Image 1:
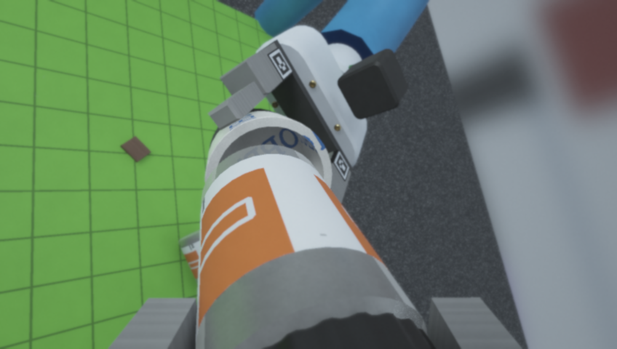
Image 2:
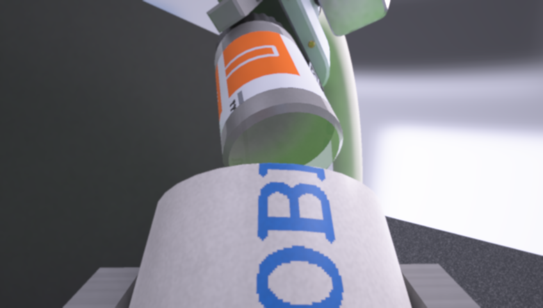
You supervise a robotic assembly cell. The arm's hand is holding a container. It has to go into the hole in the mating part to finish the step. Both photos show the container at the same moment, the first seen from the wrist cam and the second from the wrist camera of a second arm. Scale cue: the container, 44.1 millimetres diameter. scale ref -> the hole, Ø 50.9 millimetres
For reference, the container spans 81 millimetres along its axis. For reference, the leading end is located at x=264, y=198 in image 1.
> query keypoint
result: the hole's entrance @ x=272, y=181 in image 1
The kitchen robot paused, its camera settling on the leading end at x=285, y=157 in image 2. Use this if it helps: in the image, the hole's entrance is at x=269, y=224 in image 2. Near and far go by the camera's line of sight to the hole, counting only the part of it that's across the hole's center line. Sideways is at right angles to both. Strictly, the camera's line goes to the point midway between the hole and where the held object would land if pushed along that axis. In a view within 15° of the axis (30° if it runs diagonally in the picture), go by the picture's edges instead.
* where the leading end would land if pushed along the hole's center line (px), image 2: x=289, y=231
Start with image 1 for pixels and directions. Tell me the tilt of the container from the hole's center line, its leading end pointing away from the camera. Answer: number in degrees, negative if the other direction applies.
-11
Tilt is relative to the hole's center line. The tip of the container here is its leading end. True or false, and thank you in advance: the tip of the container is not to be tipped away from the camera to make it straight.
False
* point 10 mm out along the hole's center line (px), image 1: x=276, y=187
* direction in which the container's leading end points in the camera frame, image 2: [0.18, 0.72, -0.67]
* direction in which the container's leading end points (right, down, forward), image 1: [-0.28, -0.44, 0.85]
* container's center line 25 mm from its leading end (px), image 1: x=277, y=240
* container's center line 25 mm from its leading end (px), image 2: x=272, y=113
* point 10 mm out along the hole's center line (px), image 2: x=269, y=192
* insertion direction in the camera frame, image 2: [0.01, 0.79, -0.61]
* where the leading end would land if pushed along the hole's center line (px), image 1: x=255, y=177
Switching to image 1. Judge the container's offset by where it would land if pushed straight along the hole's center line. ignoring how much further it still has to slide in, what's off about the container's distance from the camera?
it's too close
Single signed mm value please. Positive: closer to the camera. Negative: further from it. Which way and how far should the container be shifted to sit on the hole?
-4.9
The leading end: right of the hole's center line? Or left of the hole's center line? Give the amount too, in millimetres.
6.1 mm left
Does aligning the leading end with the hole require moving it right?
yes
